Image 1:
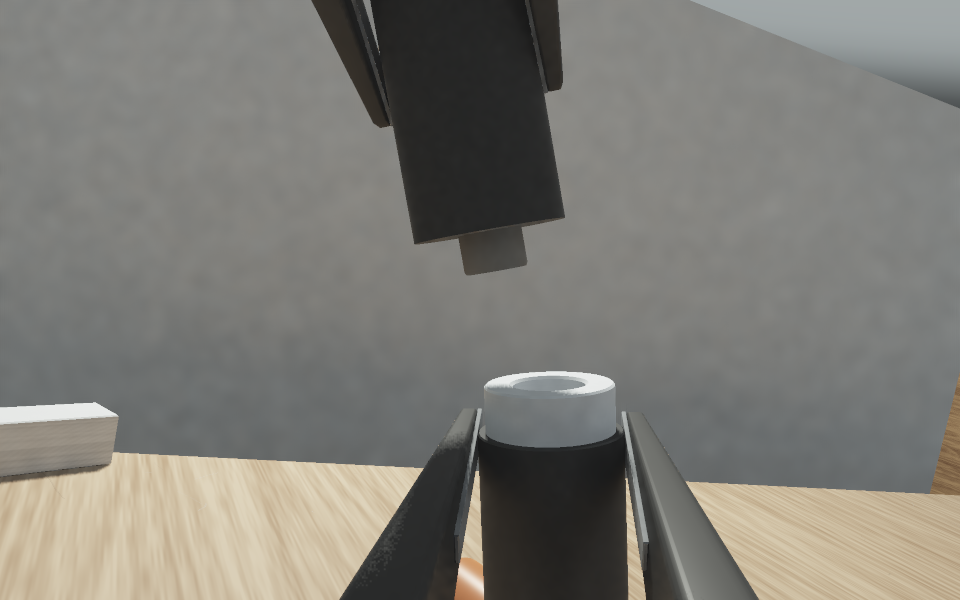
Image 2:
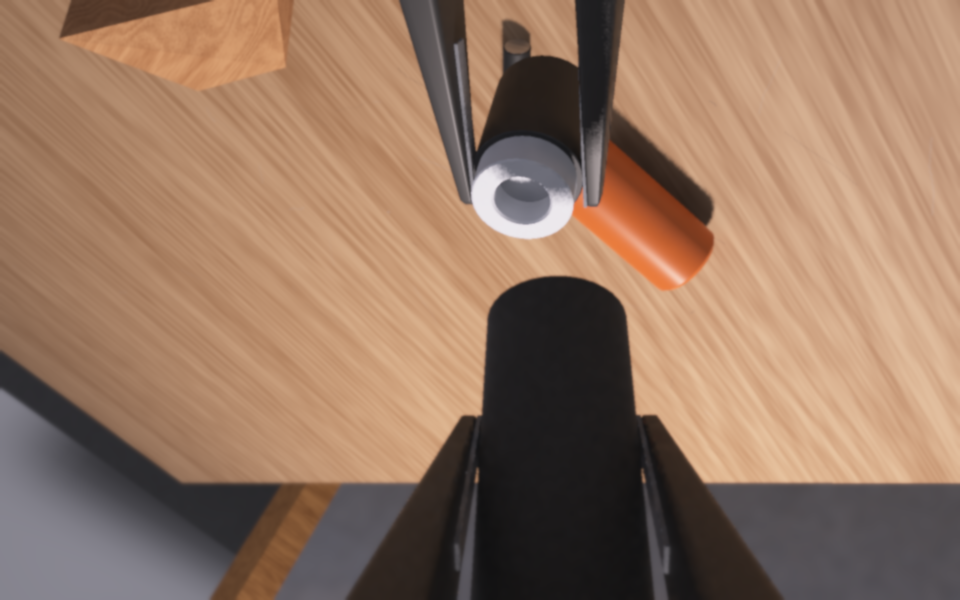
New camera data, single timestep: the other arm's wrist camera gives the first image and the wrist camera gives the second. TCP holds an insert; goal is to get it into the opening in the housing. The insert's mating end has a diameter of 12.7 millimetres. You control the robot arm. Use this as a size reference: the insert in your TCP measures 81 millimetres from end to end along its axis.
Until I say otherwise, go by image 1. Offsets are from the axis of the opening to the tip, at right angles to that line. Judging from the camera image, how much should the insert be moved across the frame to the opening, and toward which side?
9.3 mm toward the right

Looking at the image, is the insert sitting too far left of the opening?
Yes

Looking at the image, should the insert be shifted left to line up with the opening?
No

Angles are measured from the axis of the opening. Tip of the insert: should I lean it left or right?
Left.

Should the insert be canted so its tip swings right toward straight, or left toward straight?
Left

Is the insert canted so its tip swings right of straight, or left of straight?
Right

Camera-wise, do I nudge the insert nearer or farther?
nearer

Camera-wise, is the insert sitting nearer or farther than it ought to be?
farther

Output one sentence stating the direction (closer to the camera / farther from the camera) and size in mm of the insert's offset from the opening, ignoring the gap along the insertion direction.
The insert is 10.9 mm farther from the camera.
